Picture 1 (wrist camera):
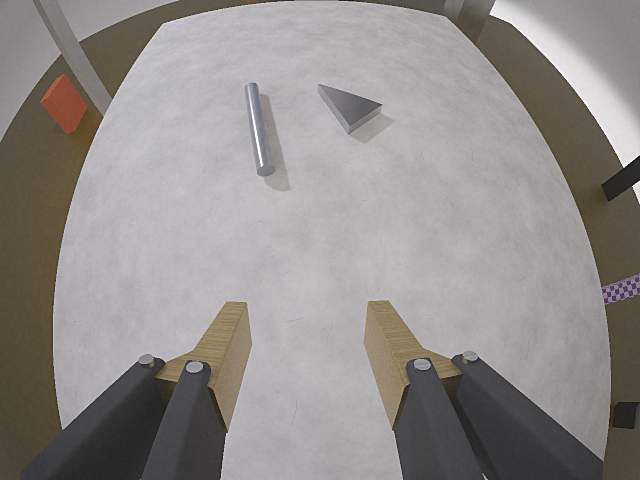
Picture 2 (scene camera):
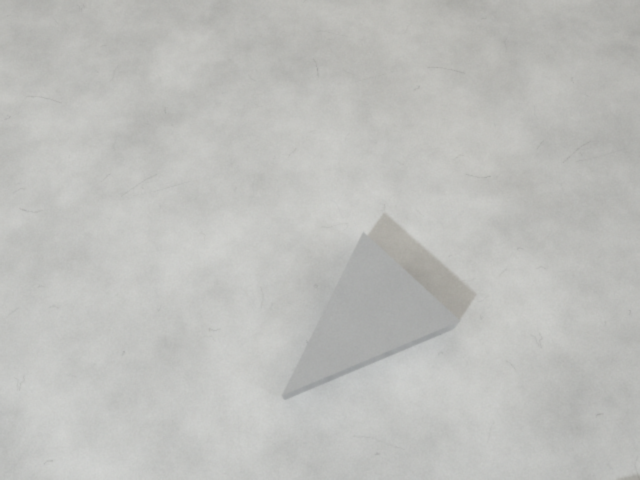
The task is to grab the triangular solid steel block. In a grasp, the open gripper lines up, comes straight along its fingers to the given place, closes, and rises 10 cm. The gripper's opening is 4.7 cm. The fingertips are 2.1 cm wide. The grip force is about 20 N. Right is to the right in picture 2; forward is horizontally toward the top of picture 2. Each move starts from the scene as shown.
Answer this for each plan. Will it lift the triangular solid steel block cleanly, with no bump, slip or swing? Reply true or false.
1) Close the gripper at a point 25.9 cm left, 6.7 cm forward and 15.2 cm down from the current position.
false
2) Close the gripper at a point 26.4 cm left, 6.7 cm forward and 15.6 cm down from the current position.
false
